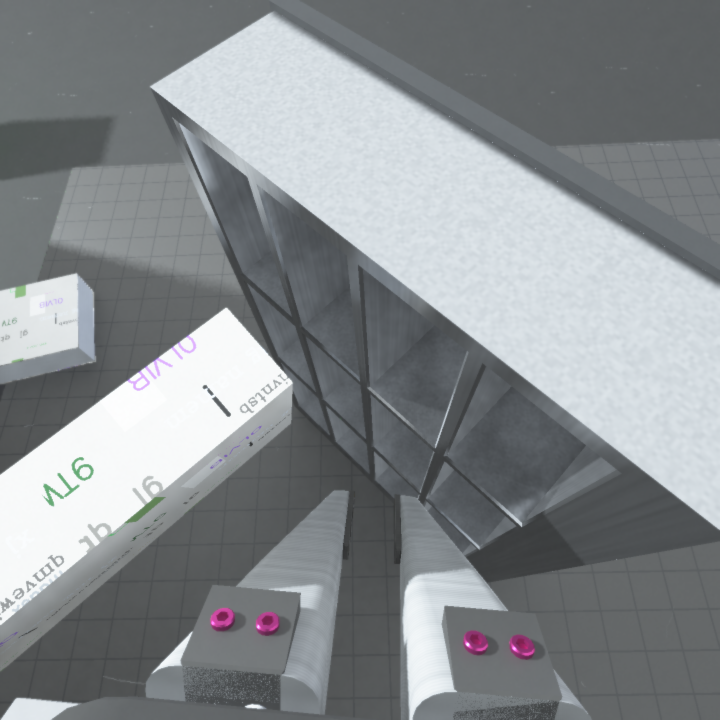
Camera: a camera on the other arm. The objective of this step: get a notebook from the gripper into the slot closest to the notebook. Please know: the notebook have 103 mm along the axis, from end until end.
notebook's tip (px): (265, 376)
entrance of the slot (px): (317, 300)
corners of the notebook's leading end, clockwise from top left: (226, 307), (293, 382), (291, 422), (247, 372)
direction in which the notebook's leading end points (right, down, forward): [0.73, -0.62, 0.28]
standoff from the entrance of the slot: 25 mm
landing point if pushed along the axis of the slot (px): (329, 320)
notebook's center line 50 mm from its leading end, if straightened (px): (112, 510)
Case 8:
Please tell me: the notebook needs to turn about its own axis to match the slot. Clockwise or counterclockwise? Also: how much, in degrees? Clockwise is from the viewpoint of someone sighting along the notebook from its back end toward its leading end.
counterclockwise, 14 deg
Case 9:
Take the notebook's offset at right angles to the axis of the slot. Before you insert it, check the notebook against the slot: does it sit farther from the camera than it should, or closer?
Farther
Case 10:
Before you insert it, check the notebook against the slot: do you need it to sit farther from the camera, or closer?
Closer
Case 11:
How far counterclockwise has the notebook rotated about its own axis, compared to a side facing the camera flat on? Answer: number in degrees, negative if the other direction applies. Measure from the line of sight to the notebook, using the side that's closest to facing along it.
12
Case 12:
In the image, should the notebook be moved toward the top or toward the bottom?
Top
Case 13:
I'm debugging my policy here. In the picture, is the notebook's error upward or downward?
Downward
